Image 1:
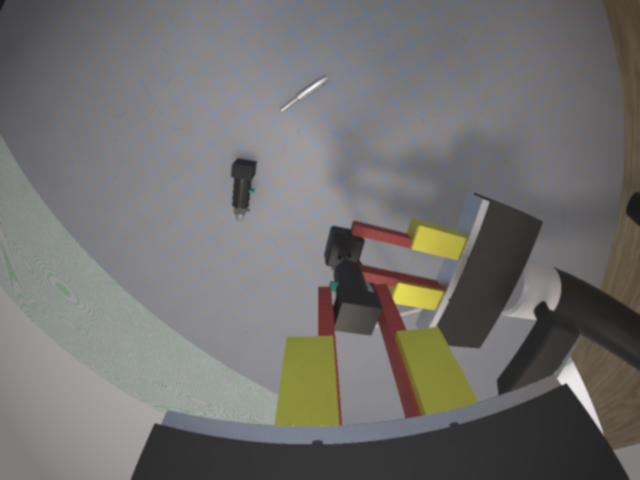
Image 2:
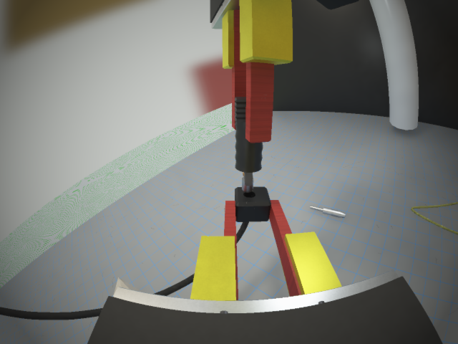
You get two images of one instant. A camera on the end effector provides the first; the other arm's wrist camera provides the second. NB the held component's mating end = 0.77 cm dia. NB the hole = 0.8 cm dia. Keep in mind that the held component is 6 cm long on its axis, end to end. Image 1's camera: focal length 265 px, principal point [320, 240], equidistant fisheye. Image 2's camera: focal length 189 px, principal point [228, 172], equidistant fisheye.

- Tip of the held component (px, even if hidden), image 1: [345, 261]
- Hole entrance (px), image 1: [344, 256]
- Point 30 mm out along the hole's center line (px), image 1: [351, 279]
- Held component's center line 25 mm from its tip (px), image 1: [349, 280]
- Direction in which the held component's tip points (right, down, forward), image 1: [-0.01, -0.36, 0.93]
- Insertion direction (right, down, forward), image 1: [-0.05, -0.37, 0.93]
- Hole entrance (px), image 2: [249, 193]
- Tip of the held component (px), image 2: [247, 190]
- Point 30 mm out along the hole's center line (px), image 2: [251, 153]
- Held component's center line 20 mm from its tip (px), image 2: [248, 162]
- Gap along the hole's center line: 3 mm
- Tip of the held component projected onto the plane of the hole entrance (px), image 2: [247, 194]
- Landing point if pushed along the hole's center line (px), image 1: [344, 258]
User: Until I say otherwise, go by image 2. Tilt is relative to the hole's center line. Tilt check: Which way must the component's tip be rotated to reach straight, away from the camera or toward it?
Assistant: The tip must be rotated 2° away from the camera.
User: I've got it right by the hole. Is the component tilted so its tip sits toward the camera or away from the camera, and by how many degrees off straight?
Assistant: Tip toward the camera, 2°
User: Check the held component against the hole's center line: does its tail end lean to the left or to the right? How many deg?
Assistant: 0°
